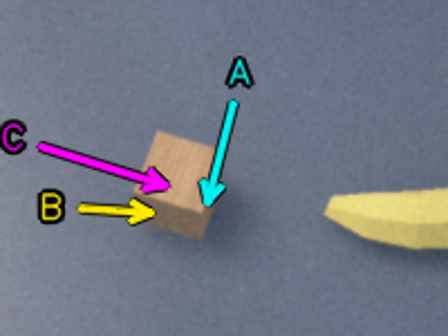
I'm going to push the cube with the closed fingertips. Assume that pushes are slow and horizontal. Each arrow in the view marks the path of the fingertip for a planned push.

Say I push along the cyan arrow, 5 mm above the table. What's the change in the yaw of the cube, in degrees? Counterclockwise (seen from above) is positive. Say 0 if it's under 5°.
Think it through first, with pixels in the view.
The push goes from [233, 103] to [207, 201].
In the view, it goes mostly down.
The center of mass is at [179, 186]. Projected to the push's height, it's at [179, 195].
The push's line passes right of the center of mass.
Pushing down, right of the center of mass, turns it clockwise.
Answer: -45
